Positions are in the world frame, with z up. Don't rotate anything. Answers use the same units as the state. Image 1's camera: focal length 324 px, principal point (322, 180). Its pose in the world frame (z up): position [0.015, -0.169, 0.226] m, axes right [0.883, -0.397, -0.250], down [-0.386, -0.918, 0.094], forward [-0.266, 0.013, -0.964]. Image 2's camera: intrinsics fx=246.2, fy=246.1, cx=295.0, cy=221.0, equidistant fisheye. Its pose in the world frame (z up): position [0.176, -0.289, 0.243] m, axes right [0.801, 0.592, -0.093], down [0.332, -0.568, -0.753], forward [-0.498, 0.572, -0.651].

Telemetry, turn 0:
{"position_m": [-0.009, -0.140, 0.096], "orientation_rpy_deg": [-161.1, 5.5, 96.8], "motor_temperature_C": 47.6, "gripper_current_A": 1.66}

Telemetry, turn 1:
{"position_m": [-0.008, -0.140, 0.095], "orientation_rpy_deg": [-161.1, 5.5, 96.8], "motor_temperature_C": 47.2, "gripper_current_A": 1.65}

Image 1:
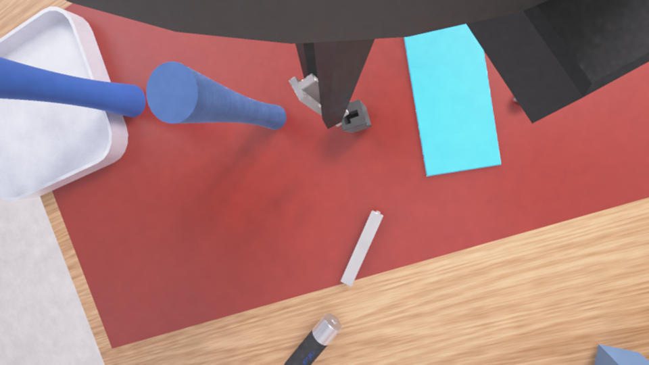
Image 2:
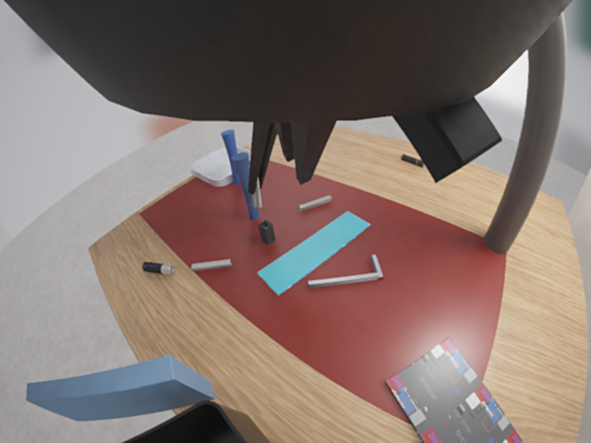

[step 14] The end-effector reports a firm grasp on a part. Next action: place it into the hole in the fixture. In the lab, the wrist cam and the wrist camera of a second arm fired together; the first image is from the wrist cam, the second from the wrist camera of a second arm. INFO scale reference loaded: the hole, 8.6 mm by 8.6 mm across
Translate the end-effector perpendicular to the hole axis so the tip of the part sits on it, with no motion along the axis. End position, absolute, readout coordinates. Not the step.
[-0.007, -0.137, 0.095]
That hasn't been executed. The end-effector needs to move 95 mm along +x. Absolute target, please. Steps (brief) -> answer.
Now at [-0.008, -0.140, 0.095]
Move by [0.095, 0.000, 0.000]
x: -0.008 + 0.095 = 0.087
y: -0.140 + 0.000 = -0.140
z: 0.095 + 0.000 = 0.095
Answer: [0.087, -0.140, 0.095]
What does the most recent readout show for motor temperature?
47.2 C
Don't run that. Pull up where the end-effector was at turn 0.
[-0.009, -0.140, 0.096]
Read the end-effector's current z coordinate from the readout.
0.095
